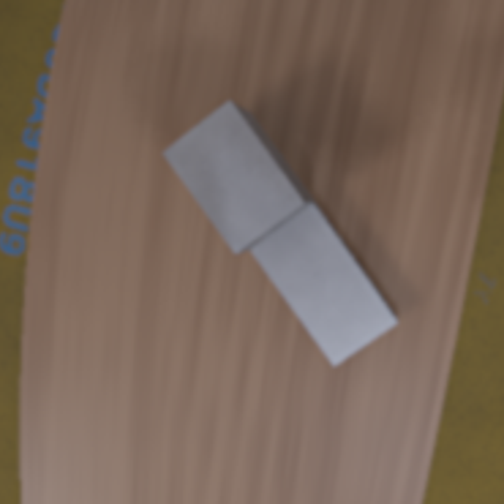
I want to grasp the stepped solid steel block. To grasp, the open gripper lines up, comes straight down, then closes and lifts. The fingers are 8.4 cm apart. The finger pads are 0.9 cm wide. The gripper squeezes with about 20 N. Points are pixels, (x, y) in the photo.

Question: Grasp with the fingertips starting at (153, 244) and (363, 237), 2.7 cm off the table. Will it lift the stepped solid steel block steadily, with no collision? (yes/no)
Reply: no
